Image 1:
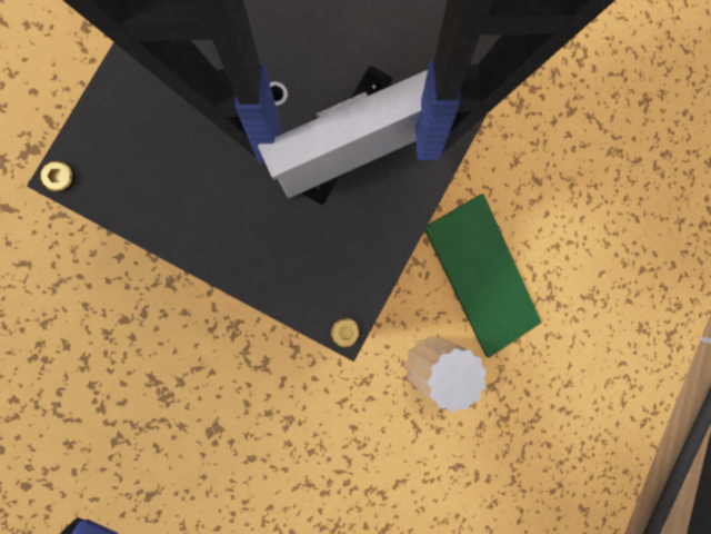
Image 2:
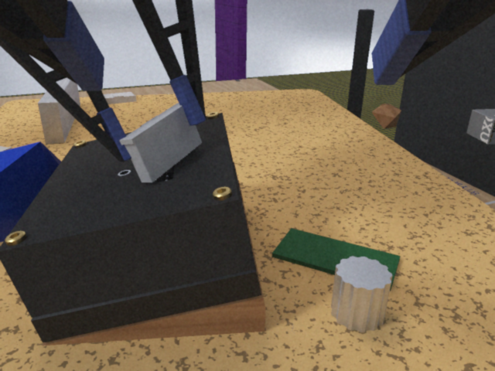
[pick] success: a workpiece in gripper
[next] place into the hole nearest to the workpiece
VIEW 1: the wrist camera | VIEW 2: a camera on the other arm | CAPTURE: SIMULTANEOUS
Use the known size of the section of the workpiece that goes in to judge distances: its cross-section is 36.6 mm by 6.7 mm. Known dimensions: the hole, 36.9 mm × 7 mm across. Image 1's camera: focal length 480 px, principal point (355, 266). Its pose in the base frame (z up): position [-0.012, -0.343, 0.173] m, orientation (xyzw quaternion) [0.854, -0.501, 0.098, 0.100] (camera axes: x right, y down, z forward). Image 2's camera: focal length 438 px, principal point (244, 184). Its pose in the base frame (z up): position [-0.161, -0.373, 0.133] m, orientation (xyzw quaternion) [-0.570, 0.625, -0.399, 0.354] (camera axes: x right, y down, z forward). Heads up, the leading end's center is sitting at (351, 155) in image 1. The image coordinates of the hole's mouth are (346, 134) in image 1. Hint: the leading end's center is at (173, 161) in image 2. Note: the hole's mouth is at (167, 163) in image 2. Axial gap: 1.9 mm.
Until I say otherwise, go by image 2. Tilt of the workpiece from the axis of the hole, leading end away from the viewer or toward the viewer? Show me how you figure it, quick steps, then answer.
Leading end at (173, 161)
20 mm back along its center line: (156, 120)
If it were straight, that would be at (161, 119)
The difference has a component of 0.5 px away from the viewer
At about 0.65 px/mm, that's 0.5 / 0.65 = 0.8 mm
Its back end leans asin(0.8 / 20) = 2° that way, so its leading end points toward the viewer
Final answer: toward
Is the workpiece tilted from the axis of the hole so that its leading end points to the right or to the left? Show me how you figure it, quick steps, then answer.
Leading end at (173, 161)
20 mm back along its center line: (156, 120)
If it were straight, that would be at (161, 119)
The difference has a component of 5.2 px to the left
At about 2.4 px/mm, that's 5.2 / 2.4 = 2.2 mm
Its back end leans asin(2.2 / 20) = 6° that way, so its leading end points to the right
Final answer: right
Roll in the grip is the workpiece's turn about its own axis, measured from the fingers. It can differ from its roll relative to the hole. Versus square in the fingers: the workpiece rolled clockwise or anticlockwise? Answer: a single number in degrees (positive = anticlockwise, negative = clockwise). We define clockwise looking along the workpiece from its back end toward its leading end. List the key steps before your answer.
Across its leading end, its midline runs from (146, 183) to (197, 143)
Square in the fingers, that would run from (137, 181) to (207, 143)
So it's rolled about 24° anticlockwise
Final answer: 24
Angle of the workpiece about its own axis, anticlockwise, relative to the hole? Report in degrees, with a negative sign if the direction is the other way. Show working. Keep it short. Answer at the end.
Across its leading end, its midline runs from (146, 183) to (197, 143)
Matched to the hole, that would run from (171, 178) to (175, 147)
So it's rolled about 37° clockwise
Final answer: -37
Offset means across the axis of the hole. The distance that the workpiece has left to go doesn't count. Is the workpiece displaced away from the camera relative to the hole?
No
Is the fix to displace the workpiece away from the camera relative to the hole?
Yes
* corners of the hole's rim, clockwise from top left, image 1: (369, 64), (394, 78), (323, 206), (298, 192)
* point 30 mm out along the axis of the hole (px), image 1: (359, 86)
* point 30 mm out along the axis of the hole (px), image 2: (148, 99)
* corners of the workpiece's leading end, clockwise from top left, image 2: (141, 183), (192, 143), (202, 142), (152, 183)
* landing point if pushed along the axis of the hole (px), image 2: (174, 165)
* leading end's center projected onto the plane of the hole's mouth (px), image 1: (350, 157)
